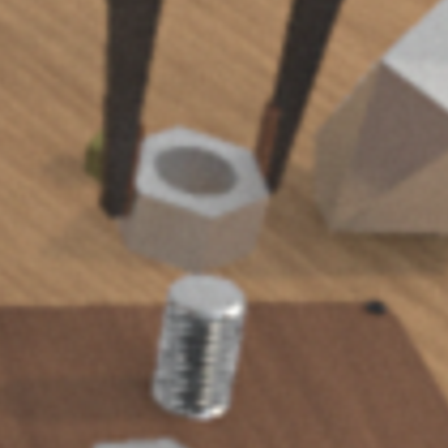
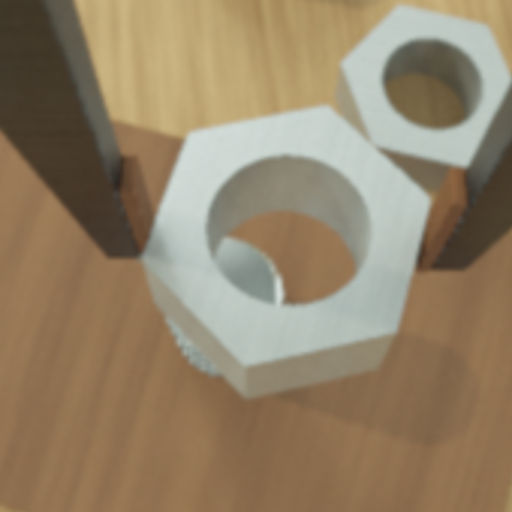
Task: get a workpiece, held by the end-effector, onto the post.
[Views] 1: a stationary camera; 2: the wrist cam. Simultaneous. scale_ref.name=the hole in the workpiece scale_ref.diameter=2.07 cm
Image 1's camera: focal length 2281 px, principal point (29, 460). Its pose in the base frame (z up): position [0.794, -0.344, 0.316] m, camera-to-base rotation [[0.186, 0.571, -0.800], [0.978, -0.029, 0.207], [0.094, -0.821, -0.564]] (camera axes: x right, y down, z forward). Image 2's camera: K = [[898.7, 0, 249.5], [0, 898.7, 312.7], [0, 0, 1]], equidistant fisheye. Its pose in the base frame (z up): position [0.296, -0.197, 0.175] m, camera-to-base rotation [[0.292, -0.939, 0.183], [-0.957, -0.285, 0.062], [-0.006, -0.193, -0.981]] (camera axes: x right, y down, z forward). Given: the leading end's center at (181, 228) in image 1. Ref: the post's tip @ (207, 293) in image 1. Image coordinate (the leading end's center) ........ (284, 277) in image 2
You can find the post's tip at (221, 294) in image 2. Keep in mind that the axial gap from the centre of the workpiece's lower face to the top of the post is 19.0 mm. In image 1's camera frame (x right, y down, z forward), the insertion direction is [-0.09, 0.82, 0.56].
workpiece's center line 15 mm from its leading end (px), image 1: (193, 177)
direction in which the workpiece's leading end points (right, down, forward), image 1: [-0.15, 0.74, 0.65]
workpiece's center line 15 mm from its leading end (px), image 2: (288, 233)
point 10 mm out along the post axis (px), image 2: (219, 280)
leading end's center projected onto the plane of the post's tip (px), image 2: (280, 304)
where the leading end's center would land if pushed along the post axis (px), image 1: (171, 296)

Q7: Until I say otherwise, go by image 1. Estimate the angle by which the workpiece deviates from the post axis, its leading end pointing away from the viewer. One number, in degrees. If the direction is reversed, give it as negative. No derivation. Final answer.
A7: 6

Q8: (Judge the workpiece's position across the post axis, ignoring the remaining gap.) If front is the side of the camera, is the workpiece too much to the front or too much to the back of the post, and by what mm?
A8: Too much to the front, 4 mm.

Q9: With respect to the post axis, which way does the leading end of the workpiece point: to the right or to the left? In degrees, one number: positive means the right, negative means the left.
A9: -4

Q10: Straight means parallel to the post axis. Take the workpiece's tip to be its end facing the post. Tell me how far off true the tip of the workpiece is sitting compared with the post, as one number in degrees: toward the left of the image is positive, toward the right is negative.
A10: 4°
